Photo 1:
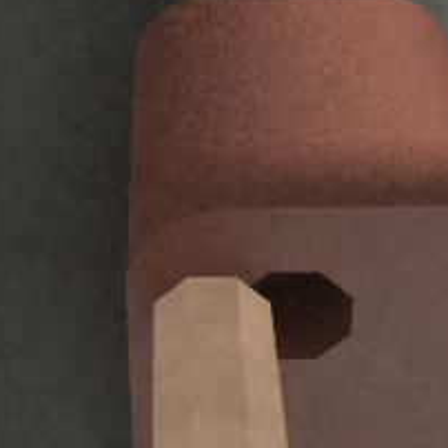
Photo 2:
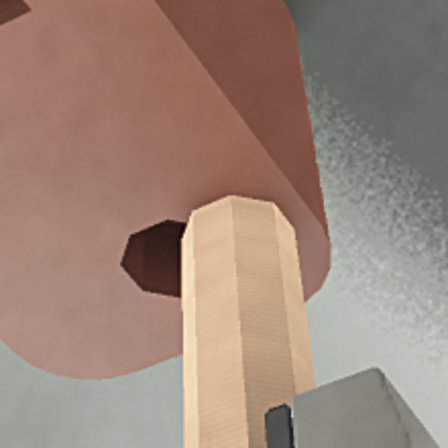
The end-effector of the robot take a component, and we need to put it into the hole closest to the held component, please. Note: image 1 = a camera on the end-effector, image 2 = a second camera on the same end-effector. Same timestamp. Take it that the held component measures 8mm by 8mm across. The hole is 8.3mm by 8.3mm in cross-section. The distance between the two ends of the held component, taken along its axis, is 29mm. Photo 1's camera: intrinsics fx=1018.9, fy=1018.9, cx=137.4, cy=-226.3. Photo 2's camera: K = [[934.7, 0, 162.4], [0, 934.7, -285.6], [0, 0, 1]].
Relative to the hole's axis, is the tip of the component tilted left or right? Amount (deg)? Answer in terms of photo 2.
1 degree left
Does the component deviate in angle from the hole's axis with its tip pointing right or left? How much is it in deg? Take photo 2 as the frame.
1 degree left
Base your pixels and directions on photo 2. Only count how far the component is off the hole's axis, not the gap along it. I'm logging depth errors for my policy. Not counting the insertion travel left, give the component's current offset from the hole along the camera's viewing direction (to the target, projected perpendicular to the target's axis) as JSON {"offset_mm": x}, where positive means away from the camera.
{"offset_mm": -2.9}
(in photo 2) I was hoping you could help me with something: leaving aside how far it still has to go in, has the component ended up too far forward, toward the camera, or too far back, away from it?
forward
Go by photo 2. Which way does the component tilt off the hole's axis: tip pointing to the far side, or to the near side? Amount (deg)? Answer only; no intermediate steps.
1 degree to the near side
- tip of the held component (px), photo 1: (212, 321)
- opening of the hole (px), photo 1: (292, 316)
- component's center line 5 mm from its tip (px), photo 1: (215, 386)
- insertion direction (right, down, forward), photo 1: [0.02, -0.36, 0.93]
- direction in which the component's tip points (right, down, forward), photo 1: [0.02, -0.34, 0.94]
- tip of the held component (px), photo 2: (237, 235)
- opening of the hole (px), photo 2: (176, 259)
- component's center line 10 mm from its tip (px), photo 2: (247, 370)
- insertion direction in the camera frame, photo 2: [0.02, -0.38, 0.93]
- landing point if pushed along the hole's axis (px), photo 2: (237, 232)
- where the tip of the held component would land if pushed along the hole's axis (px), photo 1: (211, 318)
